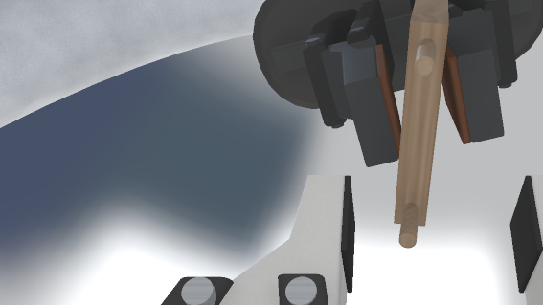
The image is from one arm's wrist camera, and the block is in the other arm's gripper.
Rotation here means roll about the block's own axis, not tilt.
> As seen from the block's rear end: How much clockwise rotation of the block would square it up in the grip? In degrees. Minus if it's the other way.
17
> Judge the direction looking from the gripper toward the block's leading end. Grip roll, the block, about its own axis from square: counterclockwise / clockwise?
counterclockwise
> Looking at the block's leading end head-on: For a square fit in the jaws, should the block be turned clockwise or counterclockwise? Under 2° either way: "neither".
counterclockwise
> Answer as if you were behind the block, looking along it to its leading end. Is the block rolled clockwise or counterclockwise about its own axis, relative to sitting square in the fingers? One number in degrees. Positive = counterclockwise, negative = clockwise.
17
